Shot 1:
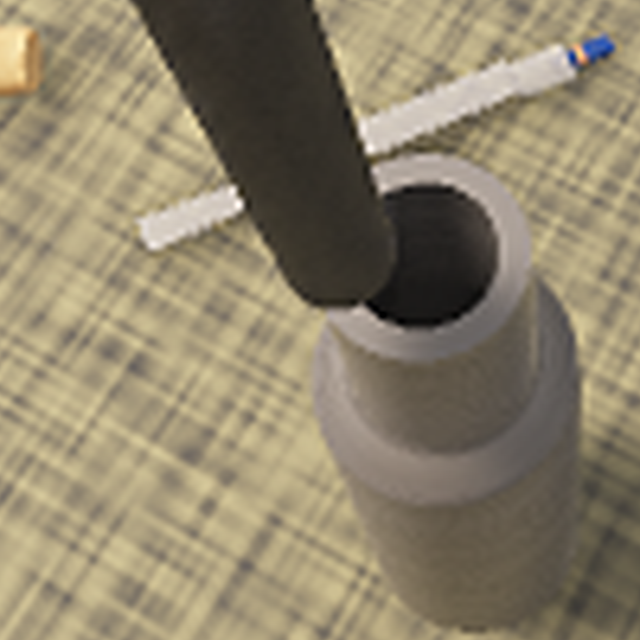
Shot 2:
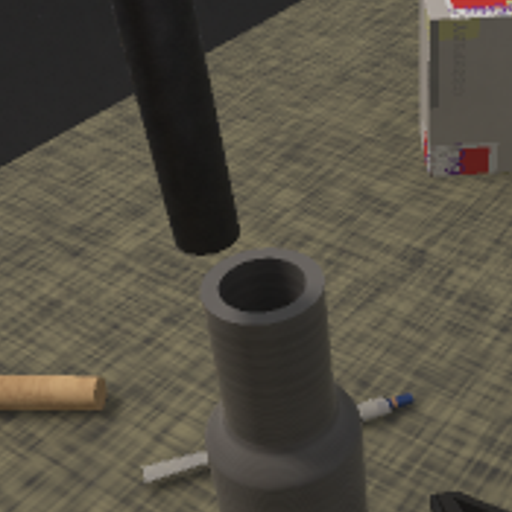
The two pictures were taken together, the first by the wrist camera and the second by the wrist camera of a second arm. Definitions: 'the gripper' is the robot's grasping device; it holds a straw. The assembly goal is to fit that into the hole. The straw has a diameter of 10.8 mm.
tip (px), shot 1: [338, 253]
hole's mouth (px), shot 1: [422, 254]
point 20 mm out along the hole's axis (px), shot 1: [406, 175]
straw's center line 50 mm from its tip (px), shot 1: [241, 33]
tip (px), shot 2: [207, 234]
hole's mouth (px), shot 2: [262, 284]
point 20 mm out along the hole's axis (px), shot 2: [248, 189]
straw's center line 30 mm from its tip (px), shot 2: [168, 69]
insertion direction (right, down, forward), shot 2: [0.02, 0.77, 0.64]
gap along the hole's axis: 15 mm
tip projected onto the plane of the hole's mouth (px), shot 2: [220, 303]
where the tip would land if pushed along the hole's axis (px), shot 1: [355, 307]
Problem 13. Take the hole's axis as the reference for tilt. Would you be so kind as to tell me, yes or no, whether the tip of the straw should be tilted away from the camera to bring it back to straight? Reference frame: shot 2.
No
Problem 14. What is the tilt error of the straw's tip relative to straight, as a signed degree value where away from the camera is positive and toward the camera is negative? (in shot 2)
+3°
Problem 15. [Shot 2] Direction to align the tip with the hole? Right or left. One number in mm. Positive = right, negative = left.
8
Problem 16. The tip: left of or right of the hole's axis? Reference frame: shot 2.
left
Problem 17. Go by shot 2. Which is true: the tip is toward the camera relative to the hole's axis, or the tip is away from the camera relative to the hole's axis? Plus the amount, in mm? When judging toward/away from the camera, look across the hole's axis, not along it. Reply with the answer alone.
toward, 3 mm
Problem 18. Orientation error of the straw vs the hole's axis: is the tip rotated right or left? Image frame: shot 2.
right
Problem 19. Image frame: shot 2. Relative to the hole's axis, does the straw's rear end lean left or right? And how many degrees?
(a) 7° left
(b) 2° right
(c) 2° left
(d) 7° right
c
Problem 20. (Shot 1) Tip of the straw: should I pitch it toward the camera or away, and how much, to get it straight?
Toward, 3°
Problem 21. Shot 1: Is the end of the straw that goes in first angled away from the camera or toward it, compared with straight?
away
